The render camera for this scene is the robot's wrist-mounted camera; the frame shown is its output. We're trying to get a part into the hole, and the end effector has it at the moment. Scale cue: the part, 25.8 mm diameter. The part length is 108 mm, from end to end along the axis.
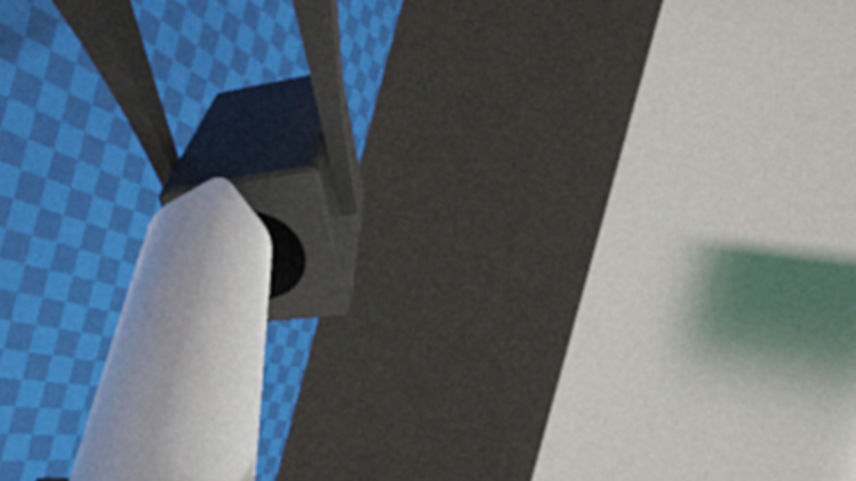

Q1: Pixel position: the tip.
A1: (219, 190)
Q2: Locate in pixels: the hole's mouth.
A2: (252, 257)
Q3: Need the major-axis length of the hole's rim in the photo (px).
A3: 107 px
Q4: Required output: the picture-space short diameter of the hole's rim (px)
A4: 86 px
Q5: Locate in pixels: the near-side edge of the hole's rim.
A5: (270, 215)
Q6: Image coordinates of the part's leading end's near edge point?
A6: (223, 178)
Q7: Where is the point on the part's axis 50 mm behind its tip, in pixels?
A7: (191, 337)
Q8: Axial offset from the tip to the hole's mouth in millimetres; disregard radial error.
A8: 2.3 mm
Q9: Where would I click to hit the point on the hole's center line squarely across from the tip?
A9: (251, 262)
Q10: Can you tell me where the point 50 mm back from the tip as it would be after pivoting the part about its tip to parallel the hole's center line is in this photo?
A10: (157, 330)
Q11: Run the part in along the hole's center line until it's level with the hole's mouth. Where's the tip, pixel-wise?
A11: (221, 185)
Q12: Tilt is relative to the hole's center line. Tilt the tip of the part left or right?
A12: Right
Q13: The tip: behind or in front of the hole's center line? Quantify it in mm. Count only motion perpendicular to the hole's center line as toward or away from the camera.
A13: in front, 16.2 mm
